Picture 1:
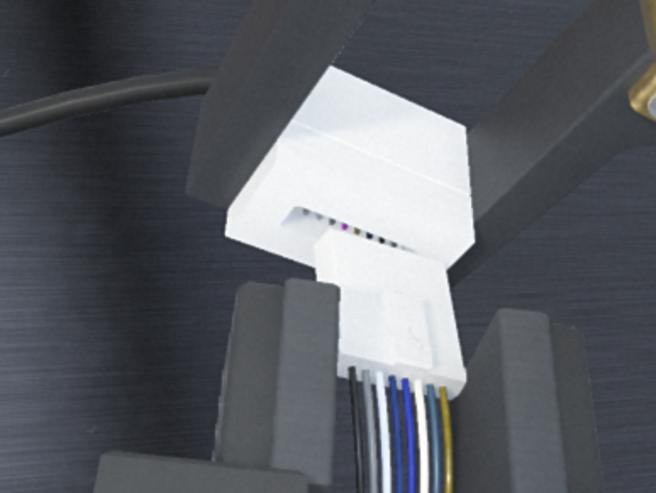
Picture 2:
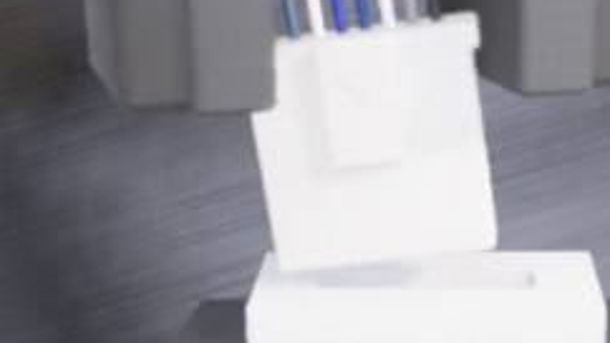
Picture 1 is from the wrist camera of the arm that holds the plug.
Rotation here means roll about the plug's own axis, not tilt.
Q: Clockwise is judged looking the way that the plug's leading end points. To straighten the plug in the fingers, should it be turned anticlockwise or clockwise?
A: Anticlockwise
